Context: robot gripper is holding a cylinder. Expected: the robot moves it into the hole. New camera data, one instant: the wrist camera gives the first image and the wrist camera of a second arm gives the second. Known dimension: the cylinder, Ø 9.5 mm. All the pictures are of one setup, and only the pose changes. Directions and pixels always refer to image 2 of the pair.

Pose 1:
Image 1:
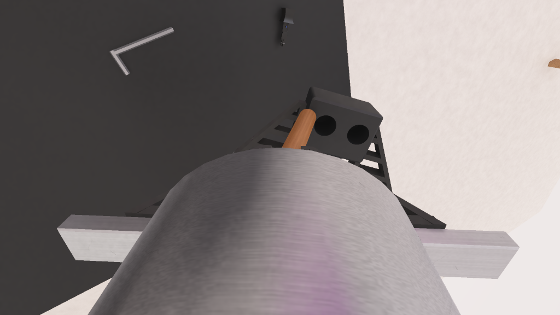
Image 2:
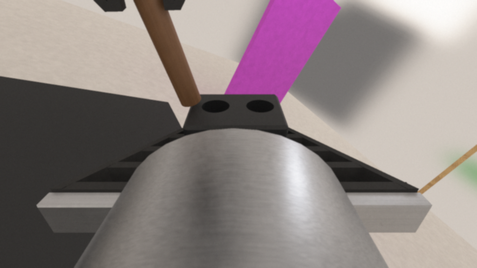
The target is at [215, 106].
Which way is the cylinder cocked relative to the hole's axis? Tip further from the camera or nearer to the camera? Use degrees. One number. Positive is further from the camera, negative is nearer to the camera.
7
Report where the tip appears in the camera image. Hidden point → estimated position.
[191, 100]

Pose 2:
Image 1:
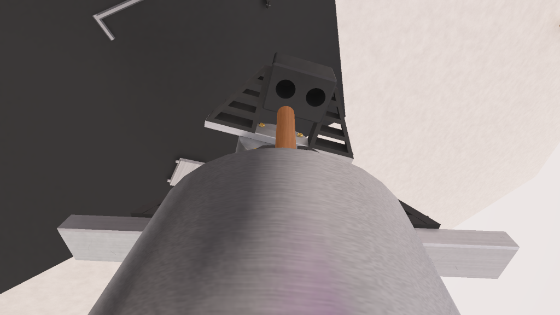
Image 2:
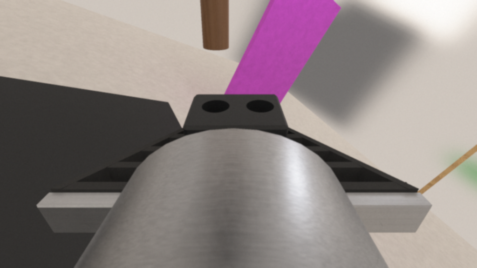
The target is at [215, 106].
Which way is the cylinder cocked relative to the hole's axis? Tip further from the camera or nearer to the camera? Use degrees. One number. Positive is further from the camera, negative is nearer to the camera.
0
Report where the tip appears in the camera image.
[216, 47]

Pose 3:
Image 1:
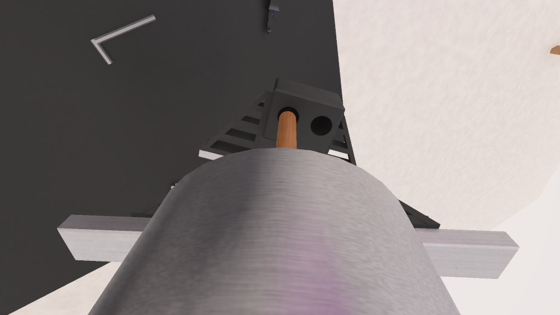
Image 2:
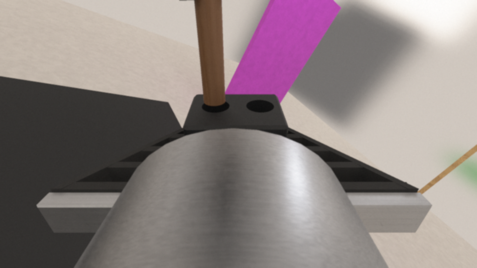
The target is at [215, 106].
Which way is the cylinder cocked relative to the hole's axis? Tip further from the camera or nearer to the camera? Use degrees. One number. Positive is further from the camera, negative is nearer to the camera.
0
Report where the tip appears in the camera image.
[214, 100]

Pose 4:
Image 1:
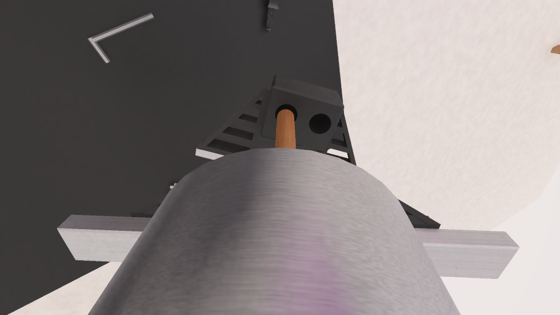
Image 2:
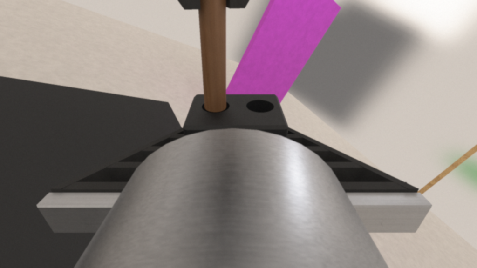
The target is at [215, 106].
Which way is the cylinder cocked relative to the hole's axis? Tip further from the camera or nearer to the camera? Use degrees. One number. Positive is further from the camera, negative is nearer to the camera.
1
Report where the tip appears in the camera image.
[215, 106]
